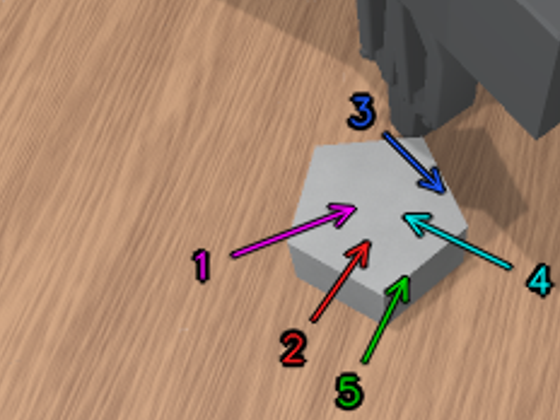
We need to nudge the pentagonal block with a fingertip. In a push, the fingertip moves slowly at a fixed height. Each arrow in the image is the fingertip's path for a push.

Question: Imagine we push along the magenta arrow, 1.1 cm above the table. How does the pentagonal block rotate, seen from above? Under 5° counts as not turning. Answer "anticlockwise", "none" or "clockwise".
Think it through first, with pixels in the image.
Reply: The push goes from (233, 255) to (352, 208).
In the image, it goes mostly right.
The center of mass is at (376, 227). Projected to the push's height, it's at (377, 234).
The push's line passes above the center of mass.
Pushing right, above the center of mass, turns it clockwise.
Answer: clockwise
